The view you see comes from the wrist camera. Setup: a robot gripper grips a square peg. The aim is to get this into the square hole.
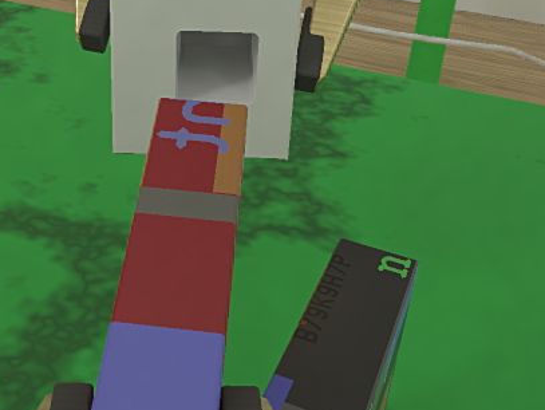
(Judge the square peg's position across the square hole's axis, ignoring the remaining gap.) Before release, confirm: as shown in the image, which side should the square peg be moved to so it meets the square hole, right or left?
Right

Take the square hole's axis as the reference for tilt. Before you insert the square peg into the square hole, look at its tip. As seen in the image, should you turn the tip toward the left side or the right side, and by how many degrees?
The left side, 5 degrees

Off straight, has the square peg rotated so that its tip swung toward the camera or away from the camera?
Toward the camera
